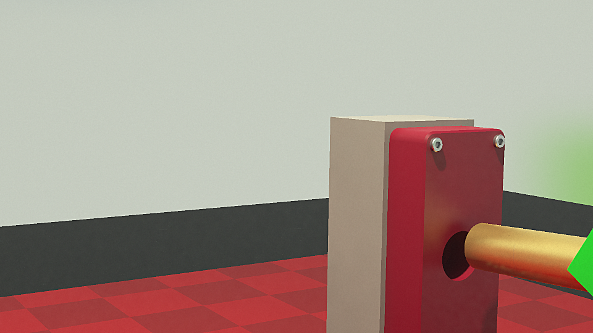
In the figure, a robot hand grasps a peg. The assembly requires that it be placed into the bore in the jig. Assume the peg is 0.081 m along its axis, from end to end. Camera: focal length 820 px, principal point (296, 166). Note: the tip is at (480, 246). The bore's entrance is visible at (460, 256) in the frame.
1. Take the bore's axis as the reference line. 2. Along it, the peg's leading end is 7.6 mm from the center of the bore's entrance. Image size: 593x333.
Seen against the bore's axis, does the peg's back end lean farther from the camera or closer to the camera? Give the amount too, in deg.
1° farther

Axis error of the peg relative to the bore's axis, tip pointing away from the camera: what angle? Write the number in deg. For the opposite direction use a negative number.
-1

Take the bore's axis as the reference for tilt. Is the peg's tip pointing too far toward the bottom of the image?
Yes

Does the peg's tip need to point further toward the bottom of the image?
No

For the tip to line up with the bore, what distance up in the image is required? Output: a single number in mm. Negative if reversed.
-6.3

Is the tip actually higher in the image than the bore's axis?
yes

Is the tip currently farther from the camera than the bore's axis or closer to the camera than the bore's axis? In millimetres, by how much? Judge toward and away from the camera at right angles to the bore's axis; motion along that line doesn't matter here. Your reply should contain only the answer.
2.2 mm farther

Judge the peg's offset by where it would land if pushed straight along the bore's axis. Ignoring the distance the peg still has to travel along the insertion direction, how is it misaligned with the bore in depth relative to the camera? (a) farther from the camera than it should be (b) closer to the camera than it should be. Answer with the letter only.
a
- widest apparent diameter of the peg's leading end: 47 px
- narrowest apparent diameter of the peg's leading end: 32 px
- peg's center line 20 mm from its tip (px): (517, 252)
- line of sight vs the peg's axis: 48°
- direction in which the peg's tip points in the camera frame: [-0.57, -0.05, 0.82]
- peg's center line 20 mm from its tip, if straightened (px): (516, 255)
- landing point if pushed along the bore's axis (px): (467, 242)
